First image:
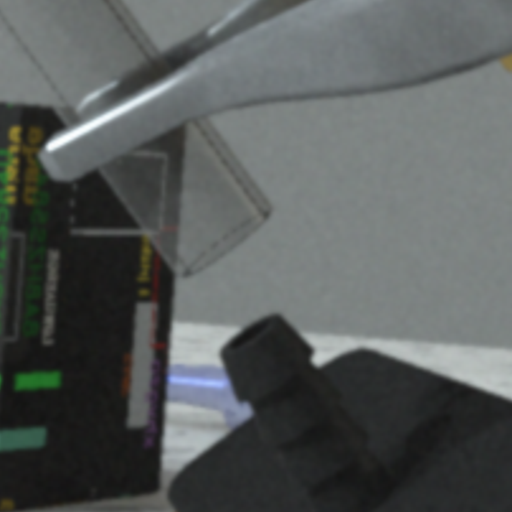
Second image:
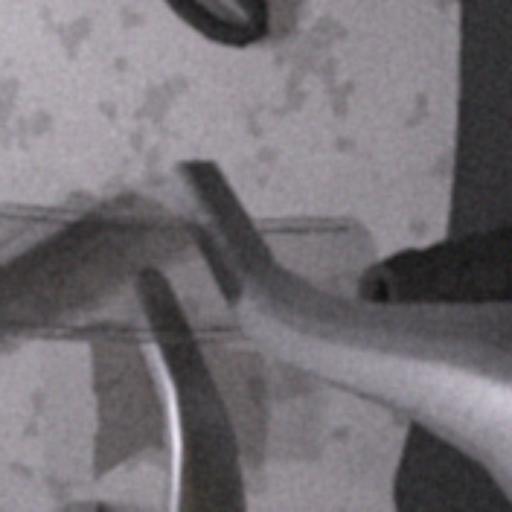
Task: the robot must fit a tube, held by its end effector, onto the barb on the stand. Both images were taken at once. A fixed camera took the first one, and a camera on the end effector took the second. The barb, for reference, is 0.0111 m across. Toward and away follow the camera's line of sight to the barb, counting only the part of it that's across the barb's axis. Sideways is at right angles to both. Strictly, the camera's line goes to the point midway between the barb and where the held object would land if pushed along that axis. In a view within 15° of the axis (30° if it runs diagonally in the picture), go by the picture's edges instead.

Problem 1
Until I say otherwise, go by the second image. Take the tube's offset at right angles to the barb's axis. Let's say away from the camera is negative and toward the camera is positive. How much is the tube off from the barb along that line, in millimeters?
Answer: +6.0 mm
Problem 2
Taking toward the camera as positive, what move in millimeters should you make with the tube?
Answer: -6.0 mm
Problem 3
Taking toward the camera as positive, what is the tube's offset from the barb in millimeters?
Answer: 6.0 mm
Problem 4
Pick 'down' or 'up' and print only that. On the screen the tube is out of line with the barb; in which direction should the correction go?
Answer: down
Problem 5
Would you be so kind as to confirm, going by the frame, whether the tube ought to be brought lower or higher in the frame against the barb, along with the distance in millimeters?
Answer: Lower, 3.3 mm
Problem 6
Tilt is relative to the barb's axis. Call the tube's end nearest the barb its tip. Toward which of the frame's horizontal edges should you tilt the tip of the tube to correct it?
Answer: Toward the top edge
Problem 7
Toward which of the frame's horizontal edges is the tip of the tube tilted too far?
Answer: Toward the bottom edge
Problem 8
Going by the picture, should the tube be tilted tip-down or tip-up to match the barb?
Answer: tip-up
